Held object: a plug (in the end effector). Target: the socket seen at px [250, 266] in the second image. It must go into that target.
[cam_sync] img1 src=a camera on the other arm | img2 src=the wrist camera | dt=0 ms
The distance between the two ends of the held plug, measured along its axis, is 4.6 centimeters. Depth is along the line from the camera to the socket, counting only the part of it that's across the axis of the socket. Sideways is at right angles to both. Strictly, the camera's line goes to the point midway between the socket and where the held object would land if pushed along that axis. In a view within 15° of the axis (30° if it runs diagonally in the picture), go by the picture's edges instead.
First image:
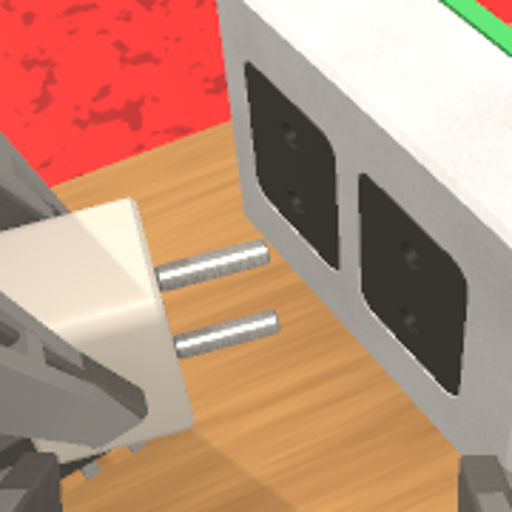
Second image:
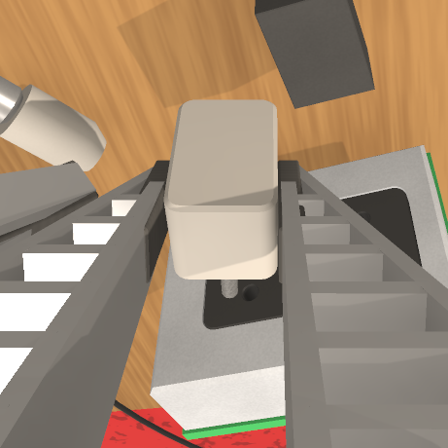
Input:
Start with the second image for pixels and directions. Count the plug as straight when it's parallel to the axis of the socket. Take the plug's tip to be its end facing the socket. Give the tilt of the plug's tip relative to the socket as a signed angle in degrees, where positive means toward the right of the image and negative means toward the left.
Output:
-17°
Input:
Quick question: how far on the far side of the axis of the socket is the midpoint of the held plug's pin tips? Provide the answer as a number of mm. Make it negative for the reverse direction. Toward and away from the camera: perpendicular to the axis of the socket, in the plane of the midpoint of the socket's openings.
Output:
-16
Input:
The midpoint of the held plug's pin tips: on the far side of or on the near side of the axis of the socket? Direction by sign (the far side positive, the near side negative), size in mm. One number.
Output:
-16
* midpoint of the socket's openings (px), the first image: (408, 288)
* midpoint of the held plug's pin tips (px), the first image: (272, 287)
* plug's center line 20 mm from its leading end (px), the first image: (157, 317)
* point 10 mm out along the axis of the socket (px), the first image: (364, 314)
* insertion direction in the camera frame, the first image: [0.82, -0.47, 0.33]
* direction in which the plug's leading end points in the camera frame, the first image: [0.96, -0.26, 0.13]
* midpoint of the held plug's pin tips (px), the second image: (231, 262)
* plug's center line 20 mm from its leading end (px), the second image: (228, 216)
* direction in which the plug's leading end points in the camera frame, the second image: [0.00, 0.78, 0.63]
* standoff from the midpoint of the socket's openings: 26 mm
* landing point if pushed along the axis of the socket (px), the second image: (261, 309)
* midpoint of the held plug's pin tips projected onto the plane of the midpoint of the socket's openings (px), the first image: (396, 217)
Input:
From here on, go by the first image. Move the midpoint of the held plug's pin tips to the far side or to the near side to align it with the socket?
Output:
far side
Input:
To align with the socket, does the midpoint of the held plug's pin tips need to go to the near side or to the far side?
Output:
far side
